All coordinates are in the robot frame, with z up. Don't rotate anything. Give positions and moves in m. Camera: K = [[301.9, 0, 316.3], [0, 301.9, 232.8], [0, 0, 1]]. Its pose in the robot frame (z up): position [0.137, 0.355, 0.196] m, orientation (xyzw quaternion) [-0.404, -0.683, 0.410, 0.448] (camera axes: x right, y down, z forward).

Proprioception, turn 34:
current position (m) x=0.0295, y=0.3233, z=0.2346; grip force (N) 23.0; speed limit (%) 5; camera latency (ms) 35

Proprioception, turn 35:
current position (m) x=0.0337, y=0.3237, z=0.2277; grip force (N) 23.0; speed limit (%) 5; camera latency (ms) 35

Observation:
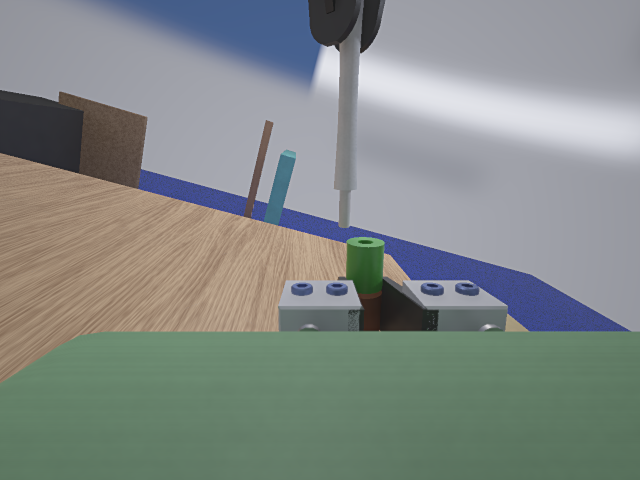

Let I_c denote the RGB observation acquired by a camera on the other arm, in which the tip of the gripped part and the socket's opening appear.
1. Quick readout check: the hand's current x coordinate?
0.0337
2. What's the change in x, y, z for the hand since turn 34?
x=0.0042, y=0.0004, z=-0.0069
